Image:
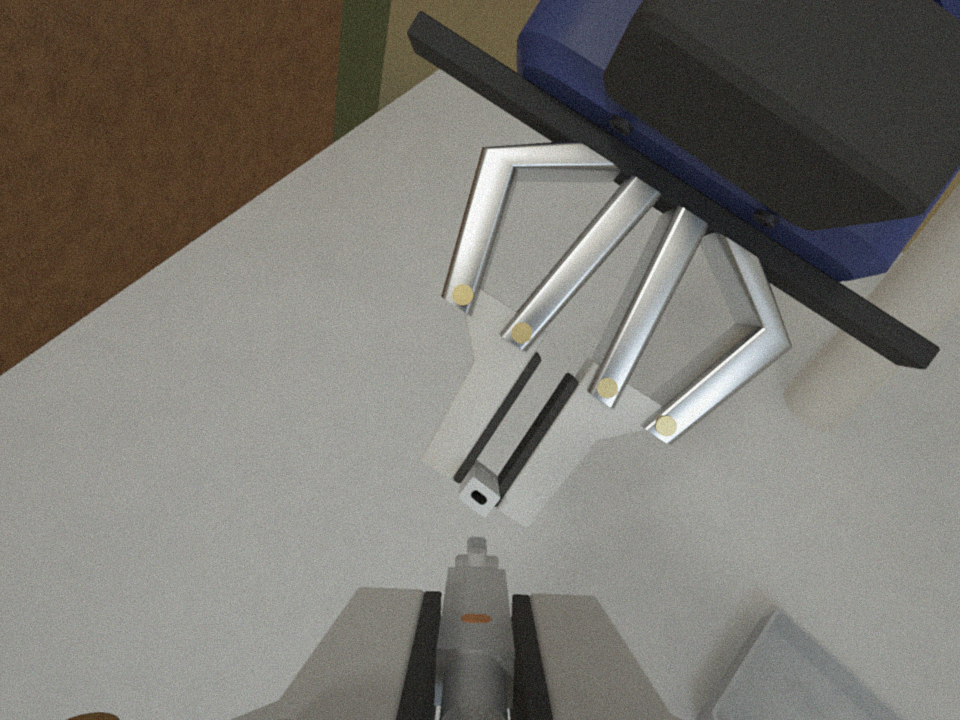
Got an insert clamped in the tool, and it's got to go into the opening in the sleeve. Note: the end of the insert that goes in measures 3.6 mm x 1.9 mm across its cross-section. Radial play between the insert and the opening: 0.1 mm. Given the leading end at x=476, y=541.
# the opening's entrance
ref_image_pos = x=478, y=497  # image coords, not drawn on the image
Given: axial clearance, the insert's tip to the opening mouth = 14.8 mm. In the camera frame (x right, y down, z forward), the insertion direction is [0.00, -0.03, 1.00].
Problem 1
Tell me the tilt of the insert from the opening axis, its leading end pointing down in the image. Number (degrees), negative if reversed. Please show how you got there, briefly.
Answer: Leading end at x=476, y=541
50 mm back along its center line: x=474, y=681
If it were straight, that would be at x=474, y=681
The difference has a component of 0.0 px down in the image
At about 9.03 px/mm, that's 0.0 / 9.03 = 0.0 mm
Its back end leans asin(0.0 / 50) = 0° that way
Answer: 0

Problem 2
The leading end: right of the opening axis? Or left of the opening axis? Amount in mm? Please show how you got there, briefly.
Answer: Leading end at x=476, y=541, opening at x=478, y=497
Gap along the axis ≈ 14.8 mm
Pushed straight in, it lands at x=477, y=519
Its miss has a component of 1.7 px left
Scale that way ≈ 4.78 px/mm
Offset = 1.7 / 4.78 = 0.4 mm
Answer: Left, 0.4 mm

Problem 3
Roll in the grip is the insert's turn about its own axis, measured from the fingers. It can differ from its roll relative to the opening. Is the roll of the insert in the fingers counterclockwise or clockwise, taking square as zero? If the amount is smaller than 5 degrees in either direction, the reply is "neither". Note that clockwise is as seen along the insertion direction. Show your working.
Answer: Across its leading end, its midline runs from x=467, y=541 to x=486, y=541
Square in the fingers, that would run from x=467, y=541 to x=486, y=541
So it's rolled about 0°
Answer: neither

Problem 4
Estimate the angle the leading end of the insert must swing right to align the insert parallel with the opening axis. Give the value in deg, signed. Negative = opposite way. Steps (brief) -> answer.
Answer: Leading end at x=476, y=541
50 mm back along its center line: x=474, y=681
If it were straight, that would be at x=474, y=681
The difference has a component of 0.0 px left
At about 9.15 px/mm, that's 0.0 / 9.15 = 0.0 mm
Its back end leans asin(0.0 / 50) = 0° that way
Answer: 0

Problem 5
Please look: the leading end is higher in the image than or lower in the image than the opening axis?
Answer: Lower

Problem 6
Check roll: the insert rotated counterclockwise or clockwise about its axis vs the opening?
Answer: Counterclockwise
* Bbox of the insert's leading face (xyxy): [467, 536, 486, 546]
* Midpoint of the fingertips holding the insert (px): x=475, y=643
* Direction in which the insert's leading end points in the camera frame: [0.00, -0.03, 1.00]
